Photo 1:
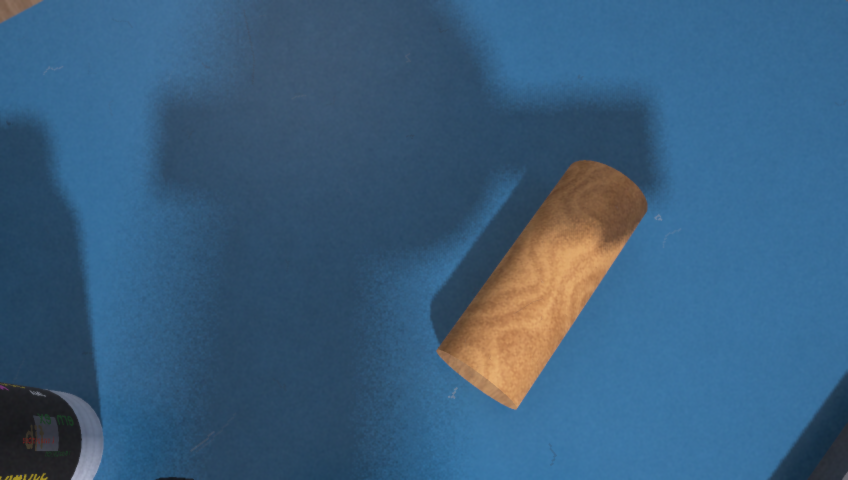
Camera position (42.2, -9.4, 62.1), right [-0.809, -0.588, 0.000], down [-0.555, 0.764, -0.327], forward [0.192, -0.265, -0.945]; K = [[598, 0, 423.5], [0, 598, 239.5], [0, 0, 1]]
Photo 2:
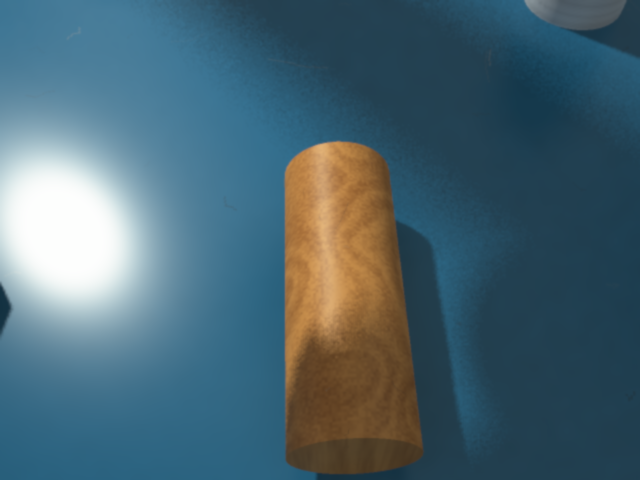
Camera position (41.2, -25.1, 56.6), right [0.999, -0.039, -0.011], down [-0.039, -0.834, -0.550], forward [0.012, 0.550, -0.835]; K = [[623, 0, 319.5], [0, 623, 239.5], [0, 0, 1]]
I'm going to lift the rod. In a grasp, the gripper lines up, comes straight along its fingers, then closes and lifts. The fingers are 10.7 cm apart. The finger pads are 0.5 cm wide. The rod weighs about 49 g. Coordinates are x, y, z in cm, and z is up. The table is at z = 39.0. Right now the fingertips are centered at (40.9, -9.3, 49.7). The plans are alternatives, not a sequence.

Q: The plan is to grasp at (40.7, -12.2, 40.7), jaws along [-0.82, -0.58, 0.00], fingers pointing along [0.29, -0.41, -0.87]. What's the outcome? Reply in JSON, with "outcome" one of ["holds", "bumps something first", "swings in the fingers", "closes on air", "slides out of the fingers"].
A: {"outcome": "slides out of the fingers"}

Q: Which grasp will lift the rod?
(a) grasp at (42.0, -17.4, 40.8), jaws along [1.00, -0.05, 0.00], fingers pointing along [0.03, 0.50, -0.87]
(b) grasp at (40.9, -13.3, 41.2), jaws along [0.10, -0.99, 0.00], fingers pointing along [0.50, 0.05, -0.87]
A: (a)

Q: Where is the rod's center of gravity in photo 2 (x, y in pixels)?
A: (344, 298)

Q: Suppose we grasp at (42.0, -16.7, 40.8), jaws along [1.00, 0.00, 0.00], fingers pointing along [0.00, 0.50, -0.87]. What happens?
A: It's held firmly, and lifts cleanly.

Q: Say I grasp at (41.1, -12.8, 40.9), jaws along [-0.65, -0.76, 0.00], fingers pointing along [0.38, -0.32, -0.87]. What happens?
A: A finger catches its edge, and pushes it aside.

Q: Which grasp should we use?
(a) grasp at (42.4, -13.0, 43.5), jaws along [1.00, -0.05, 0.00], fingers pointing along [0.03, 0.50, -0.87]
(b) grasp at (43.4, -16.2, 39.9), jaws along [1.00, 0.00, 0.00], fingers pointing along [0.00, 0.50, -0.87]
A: (b)

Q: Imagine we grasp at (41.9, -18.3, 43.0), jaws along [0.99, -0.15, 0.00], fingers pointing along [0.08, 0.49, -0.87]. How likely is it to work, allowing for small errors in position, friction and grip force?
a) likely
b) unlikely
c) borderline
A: b

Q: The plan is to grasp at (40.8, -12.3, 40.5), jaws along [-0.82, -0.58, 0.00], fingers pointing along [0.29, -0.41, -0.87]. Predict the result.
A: A finger catches its edge, and pushes it aside.

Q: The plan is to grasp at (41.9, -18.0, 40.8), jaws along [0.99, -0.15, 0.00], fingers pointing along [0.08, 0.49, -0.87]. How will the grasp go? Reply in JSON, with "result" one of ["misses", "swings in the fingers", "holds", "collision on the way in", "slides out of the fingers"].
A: {"result": "holds"}

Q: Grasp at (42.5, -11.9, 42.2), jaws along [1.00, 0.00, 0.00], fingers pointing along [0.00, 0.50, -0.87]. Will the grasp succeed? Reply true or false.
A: false

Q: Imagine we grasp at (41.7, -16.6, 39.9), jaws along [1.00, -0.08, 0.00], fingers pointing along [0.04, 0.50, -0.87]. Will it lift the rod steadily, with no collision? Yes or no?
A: Yes

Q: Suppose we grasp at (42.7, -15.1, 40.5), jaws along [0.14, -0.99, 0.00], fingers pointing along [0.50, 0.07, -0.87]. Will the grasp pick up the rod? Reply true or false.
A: false
